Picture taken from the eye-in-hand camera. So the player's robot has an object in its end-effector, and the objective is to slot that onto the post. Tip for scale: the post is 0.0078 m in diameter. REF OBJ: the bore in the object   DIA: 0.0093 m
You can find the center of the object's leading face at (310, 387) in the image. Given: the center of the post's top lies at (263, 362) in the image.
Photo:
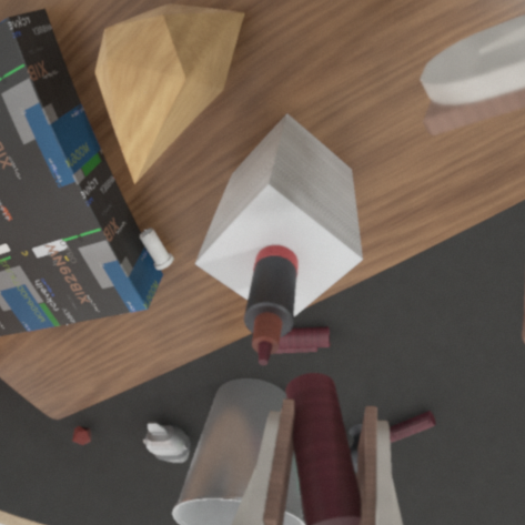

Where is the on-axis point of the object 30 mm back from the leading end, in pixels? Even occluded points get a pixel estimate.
(331, 499)

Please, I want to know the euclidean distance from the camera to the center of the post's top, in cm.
11.6 cm

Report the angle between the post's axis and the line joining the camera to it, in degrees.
49 deg

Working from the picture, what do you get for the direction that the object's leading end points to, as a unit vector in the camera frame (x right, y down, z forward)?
[-0.18, -0.56, 0.81]

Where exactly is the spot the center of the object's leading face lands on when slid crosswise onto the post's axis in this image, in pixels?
(260, 383)

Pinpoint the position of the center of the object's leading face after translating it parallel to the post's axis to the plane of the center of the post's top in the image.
(310, 366)

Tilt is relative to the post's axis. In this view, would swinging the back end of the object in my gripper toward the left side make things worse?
No

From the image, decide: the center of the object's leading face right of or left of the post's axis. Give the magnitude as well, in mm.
right, 12.1 mm
